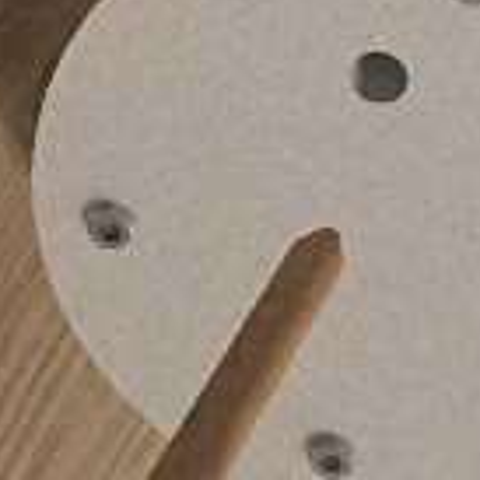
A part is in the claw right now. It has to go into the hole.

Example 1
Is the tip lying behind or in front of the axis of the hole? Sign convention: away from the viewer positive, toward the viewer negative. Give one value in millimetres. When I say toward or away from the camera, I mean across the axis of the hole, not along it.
-0.1
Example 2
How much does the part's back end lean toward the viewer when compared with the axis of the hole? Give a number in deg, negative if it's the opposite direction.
-4.0
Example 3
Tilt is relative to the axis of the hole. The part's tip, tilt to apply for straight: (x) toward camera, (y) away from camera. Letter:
y
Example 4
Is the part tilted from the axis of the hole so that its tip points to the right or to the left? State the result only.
Right
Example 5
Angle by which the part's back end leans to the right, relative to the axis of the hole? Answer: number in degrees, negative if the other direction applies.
-8.8
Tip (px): (329, 238)
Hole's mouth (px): (378, 77)
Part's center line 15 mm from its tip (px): (252, 368)
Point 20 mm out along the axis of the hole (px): (334, 210)
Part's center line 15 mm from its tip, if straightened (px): (285, 369)
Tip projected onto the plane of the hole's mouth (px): (382, 78)
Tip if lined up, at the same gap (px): (325, 238)
